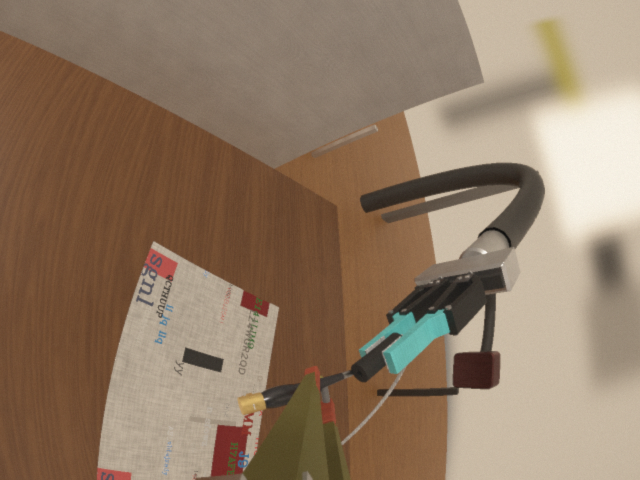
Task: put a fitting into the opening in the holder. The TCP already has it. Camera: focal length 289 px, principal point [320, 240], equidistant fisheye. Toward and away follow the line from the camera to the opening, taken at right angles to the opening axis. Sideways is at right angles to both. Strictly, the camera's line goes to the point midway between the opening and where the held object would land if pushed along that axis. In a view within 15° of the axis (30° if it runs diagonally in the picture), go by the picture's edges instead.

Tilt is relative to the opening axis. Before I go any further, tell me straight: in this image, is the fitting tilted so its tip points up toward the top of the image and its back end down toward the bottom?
No

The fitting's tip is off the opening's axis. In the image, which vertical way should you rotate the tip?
Up
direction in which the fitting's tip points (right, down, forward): [0.86, -0.06, 0.51]
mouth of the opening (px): [359, 373]

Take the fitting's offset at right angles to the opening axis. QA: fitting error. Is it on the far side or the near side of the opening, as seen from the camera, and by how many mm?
Far side, 5.0 mm

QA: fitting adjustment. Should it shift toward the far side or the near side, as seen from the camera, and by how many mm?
Near side, 5.0 mm
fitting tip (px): [352, 372]

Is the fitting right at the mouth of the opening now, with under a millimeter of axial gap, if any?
yes

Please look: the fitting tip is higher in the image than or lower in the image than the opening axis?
higher
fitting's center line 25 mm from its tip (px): [319, 384]
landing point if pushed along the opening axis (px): [352, 371]
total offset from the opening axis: 6.1 mm
